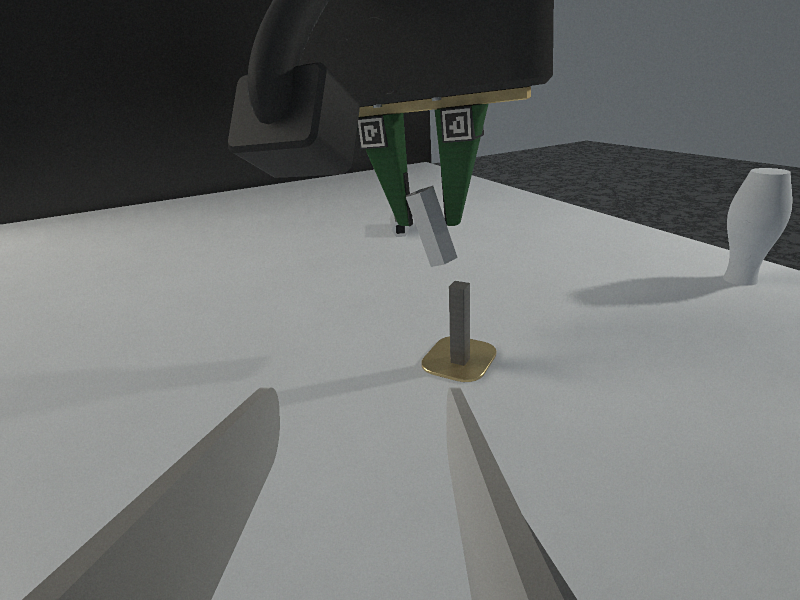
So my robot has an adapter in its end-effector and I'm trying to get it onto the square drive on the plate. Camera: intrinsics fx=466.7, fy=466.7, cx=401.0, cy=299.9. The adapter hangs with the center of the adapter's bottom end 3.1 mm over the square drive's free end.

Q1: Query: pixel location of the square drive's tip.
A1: (459, 284)
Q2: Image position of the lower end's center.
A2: (443, 260)
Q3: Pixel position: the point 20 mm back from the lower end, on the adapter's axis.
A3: (433, 230)
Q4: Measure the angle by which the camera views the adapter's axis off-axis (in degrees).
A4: 76
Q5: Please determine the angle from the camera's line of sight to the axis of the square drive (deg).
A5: 66
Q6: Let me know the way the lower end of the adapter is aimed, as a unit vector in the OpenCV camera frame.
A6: [0.35, 0.89, 0.30]
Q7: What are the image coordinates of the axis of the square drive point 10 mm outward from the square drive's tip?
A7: (459, 268)
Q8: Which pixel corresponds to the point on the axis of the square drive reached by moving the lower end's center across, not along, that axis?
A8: (459, 279)
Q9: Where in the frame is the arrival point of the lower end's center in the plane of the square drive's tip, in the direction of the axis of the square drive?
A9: (443, 265)
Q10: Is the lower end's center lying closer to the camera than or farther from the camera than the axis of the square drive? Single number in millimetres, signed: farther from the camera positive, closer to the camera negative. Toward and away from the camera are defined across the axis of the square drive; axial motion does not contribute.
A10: +30
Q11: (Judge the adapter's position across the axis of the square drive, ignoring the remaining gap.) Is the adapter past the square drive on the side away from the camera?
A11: Yes
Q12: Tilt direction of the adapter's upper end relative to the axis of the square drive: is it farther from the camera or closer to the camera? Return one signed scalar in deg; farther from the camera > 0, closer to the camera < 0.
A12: +6
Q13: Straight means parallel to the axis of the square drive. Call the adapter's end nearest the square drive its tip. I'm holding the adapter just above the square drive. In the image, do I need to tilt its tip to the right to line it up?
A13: No
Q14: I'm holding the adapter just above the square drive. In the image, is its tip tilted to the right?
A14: Yes
